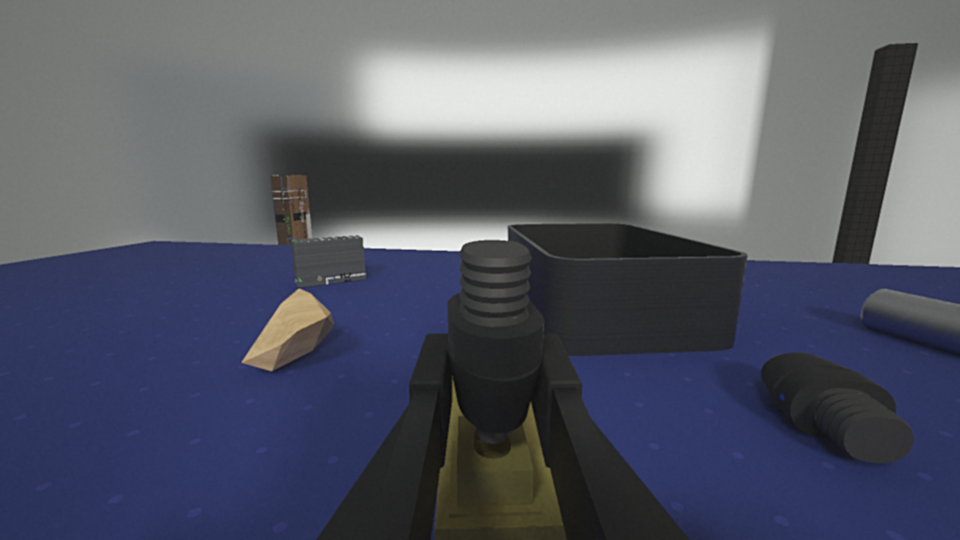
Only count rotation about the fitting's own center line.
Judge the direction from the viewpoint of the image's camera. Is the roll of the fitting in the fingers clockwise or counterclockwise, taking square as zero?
Counterclockwise
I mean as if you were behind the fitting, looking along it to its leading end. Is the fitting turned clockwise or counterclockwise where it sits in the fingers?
Counterclockwise
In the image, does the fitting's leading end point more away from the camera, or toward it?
Away
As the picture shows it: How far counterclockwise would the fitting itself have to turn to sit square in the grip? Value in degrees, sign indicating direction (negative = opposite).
-12
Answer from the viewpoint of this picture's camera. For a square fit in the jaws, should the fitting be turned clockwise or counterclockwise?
Clockwise
